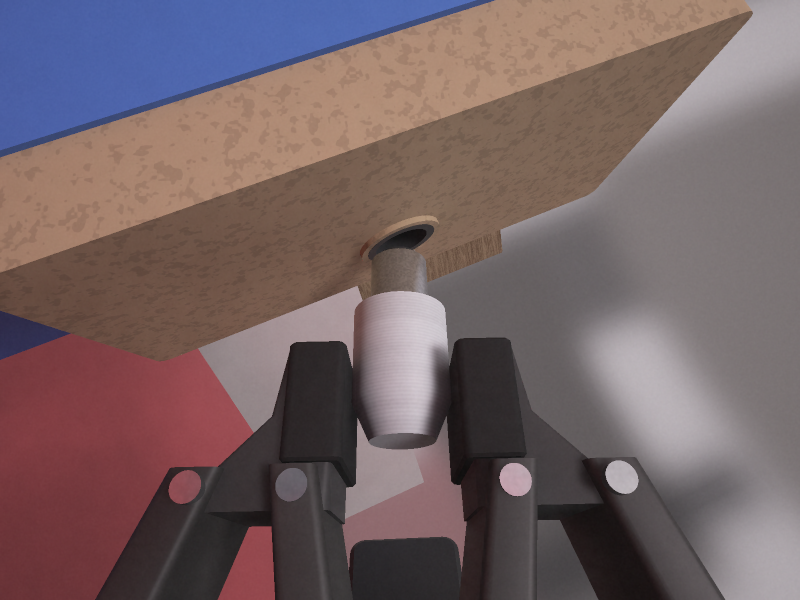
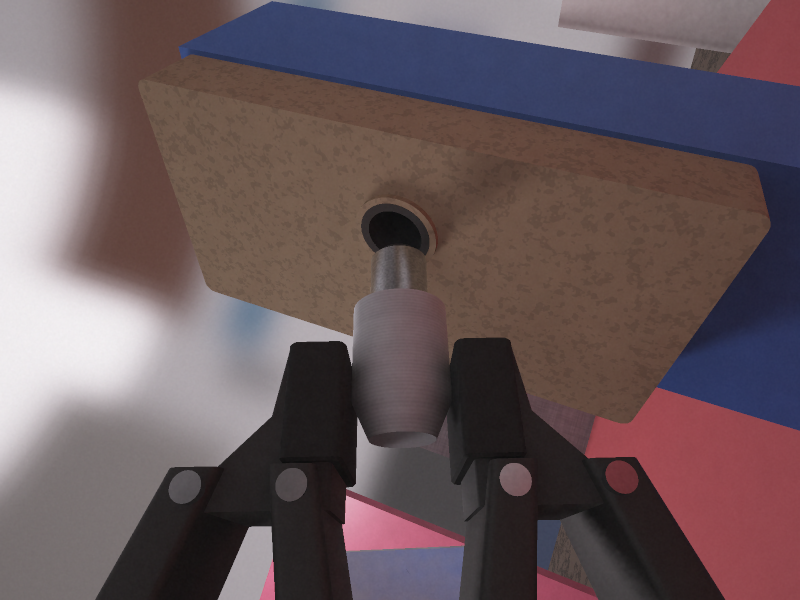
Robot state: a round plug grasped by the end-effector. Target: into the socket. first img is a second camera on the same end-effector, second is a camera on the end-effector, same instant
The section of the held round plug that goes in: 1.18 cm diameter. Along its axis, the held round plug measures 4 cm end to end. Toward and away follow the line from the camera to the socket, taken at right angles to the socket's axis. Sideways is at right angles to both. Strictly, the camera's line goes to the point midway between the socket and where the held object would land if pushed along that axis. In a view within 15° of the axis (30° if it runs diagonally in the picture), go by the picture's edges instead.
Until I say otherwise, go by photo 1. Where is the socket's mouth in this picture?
(401, 243)
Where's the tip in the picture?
(398, 257)
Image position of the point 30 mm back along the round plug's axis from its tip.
(401, 389)
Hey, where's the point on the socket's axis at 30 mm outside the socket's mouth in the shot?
(457, 366)
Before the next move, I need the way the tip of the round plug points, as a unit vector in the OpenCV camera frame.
[-0.02, -0.87, 0.49]
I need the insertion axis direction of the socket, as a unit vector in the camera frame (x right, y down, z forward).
[-0.39, -0.89, 0.22]
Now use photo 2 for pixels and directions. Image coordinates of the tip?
(398, 254)
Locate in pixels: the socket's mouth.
(394, 235)
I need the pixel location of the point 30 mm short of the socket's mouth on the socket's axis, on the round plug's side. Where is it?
(333, 331)
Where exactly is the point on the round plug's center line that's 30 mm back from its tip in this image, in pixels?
(401, 387)
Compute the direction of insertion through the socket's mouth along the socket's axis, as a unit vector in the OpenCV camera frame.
[0.36, -0.66, 0.66]
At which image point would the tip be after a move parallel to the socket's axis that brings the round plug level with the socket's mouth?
(404, 245)
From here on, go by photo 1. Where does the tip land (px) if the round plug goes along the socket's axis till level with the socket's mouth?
(392, 243)
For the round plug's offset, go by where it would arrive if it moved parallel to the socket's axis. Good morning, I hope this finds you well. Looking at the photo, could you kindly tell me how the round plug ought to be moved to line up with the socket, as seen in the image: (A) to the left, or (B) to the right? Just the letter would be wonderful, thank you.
B
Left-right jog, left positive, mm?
-2 mm
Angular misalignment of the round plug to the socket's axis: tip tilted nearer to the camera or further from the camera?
Further
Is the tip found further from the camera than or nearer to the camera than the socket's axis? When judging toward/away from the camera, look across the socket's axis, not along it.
Nearer
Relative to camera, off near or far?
Near
